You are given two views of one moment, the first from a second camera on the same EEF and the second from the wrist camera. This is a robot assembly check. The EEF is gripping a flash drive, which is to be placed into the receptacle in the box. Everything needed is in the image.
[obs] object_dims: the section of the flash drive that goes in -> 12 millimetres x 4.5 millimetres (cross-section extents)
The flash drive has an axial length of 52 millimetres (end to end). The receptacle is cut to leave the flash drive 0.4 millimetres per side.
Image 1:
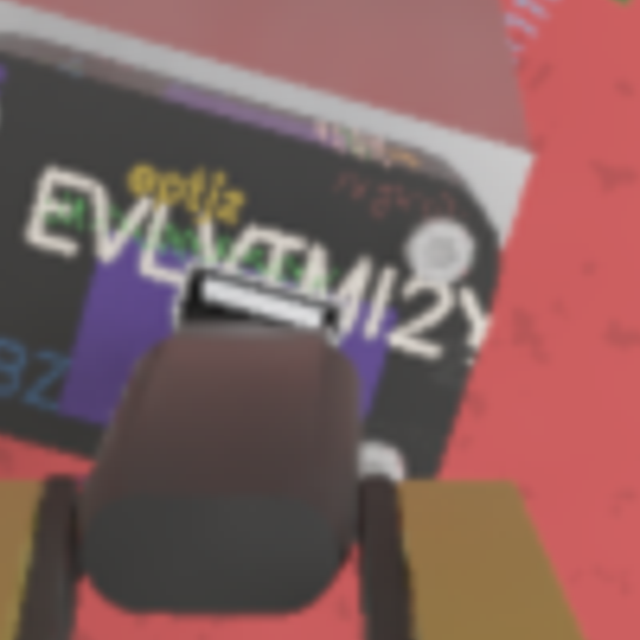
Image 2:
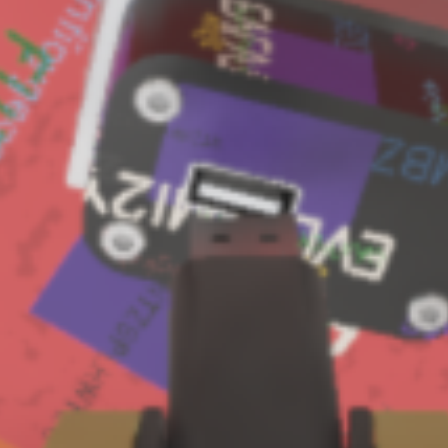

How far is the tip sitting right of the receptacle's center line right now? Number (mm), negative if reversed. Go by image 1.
-0.3
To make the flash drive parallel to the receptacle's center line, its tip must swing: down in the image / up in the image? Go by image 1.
Down
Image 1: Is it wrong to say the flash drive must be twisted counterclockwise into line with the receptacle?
Yes
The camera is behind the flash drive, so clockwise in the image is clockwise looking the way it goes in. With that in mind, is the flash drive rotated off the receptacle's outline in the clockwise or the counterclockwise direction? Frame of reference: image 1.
It's rotated off in the counterclockwise direction.
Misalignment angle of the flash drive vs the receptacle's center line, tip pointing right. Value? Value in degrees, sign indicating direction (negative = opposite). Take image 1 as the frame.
2
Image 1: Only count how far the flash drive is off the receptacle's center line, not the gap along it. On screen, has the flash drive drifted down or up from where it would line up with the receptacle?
Down
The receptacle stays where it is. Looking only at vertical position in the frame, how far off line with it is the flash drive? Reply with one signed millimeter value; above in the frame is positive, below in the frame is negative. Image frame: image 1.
-1.1 mm
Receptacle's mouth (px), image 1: [259, 316]
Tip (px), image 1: [253, 353]
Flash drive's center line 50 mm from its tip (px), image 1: [211, 544]
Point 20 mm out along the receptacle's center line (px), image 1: [256, 362]
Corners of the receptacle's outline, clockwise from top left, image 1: [191, 262], [344, 306], [326, 368], [174, 325]
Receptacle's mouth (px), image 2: [241, 195]
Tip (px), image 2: [243, 232]
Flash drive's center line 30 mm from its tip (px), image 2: [252, 379]
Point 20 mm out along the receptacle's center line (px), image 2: [240, 287]
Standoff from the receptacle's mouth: 10.3 mm
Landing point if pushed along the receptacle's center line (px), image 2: [244, 187]
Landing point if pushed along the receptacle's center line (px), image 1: [255, 329]
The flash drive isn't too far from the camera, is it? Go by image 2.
No, it isn't.
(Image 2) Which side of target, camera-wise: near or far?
Near.
